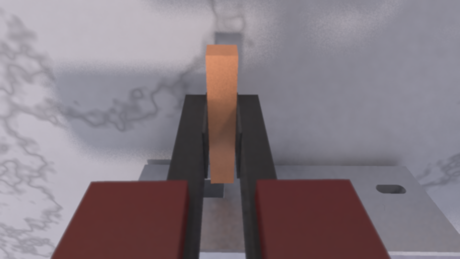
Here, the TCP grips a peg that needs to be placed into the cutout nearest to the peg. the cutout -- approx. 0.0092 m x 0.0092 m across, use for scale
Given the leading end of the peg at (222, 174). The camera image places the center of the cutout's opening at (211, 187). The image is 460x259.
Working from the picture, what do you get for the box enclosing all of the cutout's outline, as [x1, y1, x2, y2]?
[198, 178, 224, 197]
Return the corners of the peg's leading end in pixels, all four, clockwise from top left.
(211, 167), (232, 166), (233, 183), (210, 183)
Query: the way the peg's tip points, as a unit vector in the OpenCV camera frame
[-0.02, 0.80, 0.60]
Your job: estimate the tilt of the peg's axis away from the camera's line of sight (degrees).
43.3
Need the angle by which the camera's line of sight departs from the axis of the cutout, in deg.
43.4
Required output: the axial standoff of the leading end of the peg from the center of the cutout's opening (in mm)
6.8
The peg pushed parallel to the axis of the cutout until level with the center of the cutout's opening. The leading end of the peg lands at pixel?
(222, 187)
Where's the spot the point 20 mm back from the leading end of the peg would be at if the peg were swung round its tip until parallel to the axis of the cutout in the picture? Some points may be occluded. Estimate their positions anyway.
(220, 129)
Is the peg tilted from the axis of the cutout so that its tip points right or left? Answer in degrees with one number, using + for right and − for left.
-1.3
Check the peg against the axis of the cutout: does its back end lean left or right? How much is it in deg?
1.3° right
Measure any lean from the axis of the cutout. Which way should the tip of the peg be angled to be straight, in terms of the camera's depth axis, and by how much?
Toward the camera, 2.7°
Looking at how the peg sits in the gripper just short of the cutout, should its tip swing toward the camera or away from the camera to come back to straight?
Its tip should swing 2.7° toward the camera.
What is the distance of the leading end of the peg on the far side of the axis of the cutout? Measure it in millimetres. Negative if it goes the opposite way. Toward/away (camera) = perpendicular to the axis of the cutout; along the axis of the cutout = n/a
-0.5
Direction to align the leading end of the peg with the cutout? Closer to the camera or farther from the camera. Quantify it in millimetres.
0.5 mm farther
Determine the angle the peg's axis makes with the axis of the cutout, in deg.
3.0
